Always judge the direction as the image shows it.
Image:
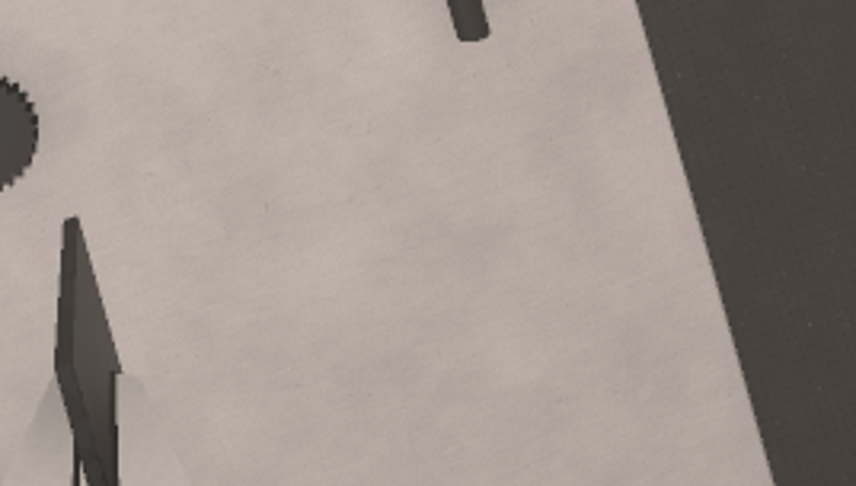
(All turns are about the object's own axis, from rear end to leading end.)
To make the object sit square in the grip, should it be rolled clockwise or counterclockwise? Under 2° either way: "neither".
clockwise
